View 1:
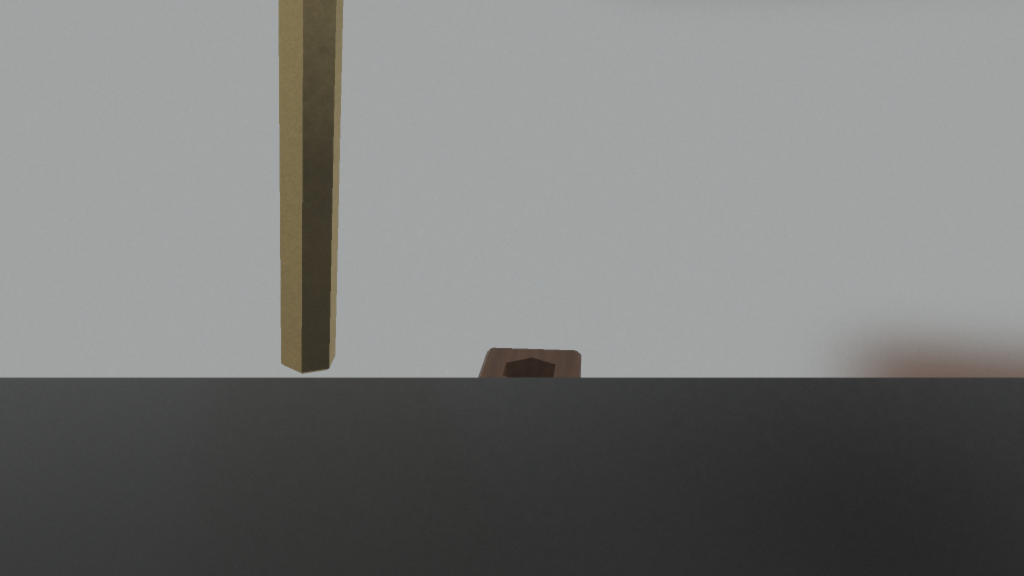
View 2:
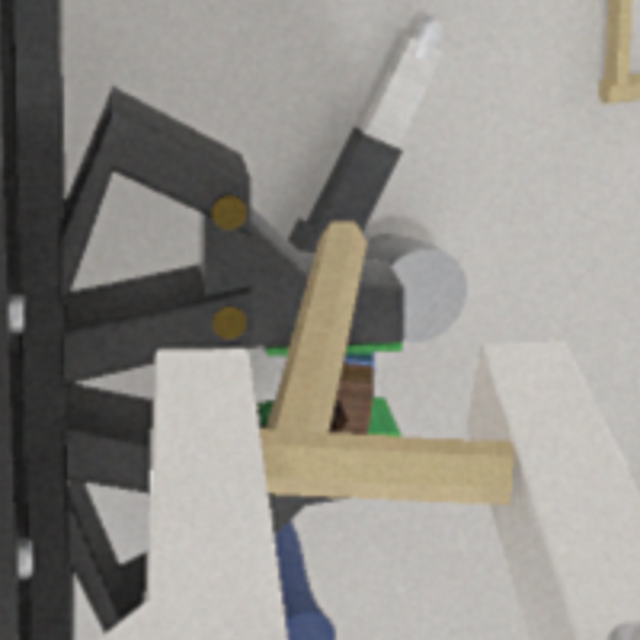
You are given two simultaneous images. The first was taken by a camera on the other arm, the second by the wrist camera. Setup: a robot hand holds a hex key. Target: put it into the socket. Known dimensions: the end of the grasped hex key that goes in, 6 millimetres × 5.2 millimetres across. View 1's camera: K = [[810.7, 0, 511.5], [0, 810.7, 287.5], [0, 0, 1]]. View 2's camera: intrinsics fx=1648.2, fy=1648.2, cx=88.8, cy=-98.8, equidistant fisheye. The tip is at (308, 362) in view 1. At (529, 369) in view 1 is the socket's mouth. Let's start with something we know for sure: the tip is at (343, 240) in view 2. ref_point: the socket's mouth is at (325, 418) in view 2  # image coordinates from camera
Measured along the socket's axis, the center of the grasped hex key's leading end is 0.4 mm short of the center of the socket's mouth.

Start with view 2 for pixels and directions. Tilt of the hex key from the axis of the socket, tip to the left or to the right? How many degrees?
2° right
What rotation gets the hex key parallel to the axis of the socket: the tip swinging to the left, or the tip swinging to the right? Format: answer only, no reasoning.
Left
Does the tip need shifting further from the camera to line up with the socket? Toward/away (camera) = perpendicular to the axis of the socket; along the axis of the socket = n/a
Yes
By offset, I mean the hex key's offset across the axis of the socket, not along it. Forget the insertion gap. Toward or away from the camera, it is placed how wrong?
Too much toward the camera
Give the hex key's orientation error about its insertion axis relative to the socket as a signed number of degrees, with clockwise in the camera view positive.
-6°
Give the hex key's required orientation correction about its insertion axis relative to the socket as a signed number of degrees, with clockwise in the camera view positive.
6°
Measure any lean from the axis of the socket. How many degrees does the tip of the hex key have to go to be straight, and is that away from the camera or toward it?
7°, away from the camera
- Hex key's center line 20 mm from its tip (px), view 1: (309, 186)
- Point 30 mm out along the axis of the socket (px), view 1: (525, 83)
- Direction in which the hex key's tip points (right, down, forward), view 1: [-0.11, 0.91, 0.39]
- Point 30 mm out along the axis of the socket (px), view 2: (313, 506)
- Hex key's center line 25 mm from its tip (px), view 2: (324, 318)
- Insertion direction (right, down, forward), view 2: [0.18, -0.03, 0.98]
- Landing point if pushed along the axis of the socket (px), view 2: (343, 239)
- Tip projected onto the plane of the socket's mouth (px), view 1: (309, 366)
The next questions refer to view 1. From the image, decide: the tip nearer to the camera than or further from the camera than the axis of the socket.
Further
